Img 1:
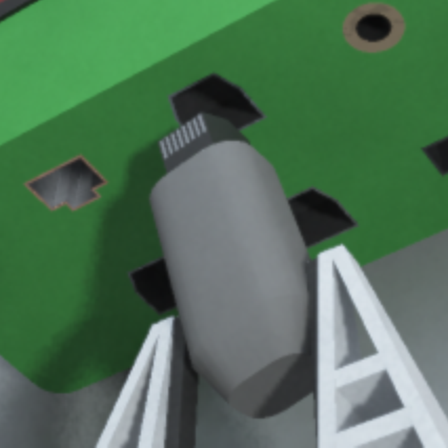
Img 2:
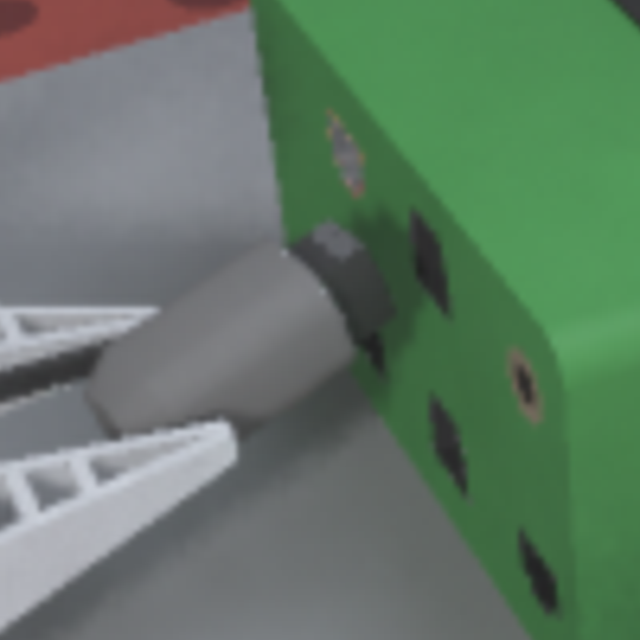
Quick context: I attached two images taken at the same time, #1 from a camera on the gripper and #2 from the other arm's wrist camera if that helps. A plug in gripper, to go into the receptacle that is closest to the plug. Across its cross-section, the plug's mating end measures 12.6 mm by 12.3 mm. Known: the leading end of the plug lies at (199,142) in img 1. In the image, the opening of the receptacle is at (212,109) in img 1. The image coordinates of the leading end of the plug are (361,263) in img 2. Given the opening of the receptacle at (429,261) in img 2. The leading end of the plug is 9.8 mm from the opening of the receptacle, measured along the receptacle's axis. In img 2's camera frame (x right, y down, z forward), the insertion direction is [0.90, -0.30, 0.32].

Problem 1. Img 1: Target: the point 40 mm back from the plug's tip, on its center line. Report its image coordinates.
(275,374)
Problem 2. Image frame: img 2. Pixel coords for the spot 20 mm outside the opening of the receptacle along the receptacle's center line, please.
(295,300)
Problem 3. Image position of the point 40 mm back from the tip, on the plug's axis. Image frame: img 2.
(125,429)
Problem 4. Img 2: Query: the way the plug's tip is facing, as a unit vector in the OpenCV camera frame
[0.76, -0.59, 0.29]
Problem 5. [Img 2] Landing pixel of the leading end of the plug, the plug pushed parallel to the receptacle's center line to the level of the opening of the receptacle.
(426,244)
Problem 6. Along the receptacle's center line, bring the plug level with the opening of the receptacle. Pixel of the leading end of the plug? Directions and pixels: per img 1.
(202,101)
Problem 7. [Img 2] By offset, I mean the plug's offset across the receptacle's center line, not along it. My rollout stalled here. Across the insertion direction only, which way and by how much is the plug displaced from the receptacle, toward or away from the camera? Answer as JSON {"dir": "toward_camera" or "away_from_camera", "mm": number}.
{"dir": "toward_camera", "mm": 1.0}
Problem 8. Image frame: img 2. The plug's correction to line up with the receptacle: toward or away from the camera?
Away
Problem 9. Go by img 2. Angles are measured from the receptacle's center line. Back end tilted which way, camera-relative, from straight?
Toward the camera.
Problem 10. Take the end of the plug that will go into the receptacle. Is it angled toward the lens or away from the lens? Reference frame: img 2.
Away from the lens
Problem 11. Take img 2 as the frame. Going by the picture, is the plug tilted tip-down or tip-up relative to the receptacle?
tip-up
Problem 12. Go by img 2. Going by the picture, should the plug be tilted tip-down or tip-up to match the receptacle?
tip-down
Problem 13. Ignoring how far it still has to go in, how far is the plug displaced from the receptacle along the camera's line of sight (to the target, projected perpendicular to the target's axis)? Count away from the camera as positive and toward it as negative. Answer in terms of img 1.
-1.7 mm
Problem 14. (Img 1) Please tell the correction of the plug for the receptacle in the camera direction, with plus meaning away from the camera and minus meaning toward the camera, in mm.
+1.7 mm
